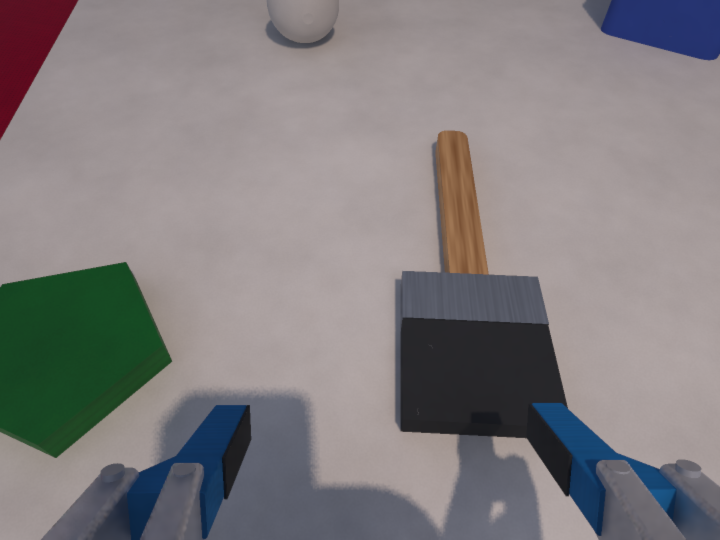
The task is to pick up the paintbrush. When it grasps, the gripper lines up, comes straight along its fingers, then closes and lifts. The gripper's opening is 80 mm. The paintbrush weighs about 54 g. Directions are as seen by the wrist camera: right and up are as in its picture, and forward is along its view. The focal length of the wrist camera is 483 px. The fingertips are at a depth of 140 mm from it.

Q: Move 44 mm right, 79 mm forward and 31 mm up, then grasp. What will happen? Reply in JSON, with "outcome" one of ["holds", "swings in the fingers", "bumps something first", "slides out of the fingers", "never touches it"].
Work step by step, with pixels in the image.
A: Open fingertips: [387, 298] and [563, 297]
Their height above the table: 9 mm
Way in: clear.
The fingers overlap it by 12 mm from their tips.
Width at the pads: 62 mm
Once gripped, the pads press on it head-on.
Weight: about 54 g
Center of mass: [467, 287]
The pads can hold that.
Answer: {"outcome": "holds"}

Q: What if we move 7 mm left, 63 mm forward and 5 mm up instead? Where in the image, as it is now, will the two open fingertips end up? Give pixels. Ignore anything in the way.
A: [268, 363] and [459, 363]

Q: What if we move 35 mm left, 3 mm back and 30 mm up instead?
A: [123, 320] and [406, 319]

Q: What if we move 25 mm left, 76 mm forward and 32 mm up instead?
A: [234, 296] and [413, 296]

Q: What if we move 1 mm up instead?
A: [250, 417] and [527, 416]

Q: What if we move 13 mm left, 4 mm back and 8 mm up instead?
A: [200, 398] and [486, 396]

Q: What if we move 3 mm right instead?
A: [262, 422] and [539, 420]

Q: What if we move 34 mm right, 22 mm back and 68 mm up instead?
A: [371, 169] and [697, 169]

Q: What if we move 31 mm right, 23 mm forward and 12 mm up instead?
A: [357, 365] and [595, 363]
